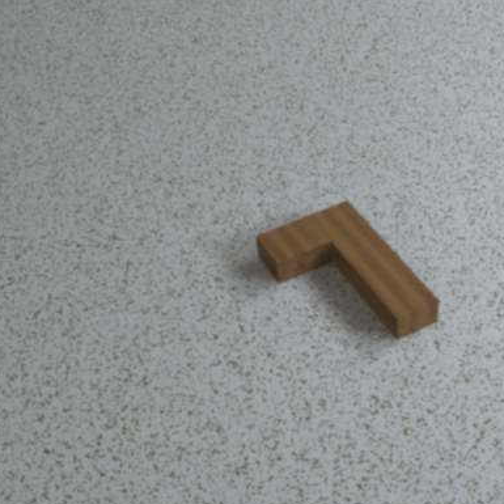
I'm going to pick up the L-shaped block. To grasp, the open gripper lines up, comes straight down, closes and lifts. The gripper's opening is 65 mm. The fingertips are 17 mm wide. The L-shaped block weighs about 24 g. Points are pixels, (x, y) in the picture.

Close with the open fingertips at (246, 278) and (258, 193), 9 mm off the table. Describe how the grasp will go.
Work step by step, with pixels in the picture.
Way in: clear.
The fingers overlap it by 5 mm from their tips.
They only catch its edge, so the first finger pushes it aside.
Answer: A finger catches its edge, and pushes it aside.
